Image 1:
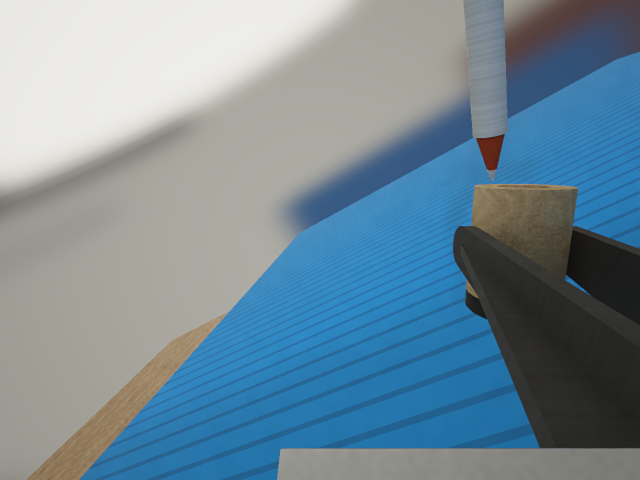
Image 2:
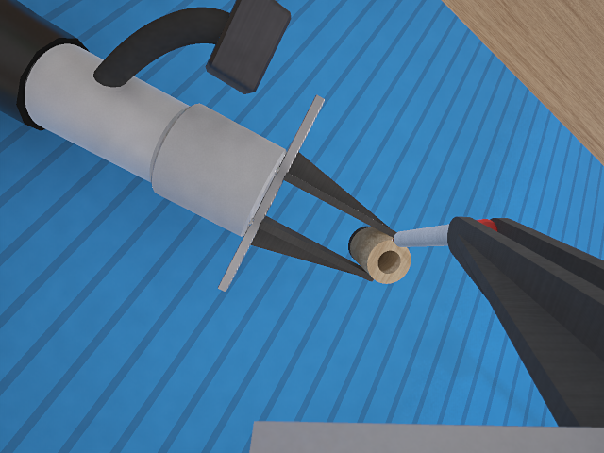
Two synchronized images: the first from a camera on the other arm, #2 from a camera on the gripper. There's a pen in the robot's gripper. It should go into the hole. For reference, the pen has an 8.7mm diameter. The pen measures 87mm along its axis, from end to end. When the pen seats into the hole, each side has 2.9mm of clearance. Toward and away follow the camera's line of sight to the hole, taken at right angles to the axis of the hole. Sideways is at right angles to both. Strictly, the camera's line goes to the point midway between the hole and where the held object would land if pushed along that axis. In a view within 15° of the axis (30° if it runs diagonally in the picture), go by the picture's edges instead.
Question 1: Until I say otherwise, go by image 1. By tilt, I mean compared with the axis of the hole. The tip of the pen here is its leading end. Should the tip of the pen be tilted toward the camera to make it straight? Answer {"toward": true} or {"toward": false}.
{"toward": true}
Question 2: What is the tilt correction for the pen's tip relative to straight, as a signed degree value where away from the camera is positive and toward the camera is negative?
-15.5°
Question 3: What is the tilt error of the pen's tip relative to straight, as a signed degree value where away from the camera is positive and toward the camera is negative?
+15.5°
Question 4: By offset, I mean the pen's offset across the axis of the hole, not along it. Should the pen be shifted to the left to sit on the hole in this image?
No
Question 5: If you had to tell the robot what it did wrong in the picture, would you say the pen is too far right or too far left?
I'd say it's too far left.
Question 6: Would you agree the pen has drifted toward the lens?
Yes
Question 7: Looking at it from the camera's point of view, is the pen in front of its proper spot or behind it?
front
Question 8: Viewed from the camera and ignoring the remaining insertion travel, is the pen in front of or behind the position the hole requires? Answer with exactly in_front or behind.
in_front
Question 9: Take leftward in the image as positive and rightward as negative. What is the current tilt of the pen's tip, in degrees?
-6.6°
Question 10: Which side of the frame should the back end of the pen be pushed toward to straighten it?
Right
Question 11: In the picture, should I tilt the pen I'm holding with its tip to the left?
Yes
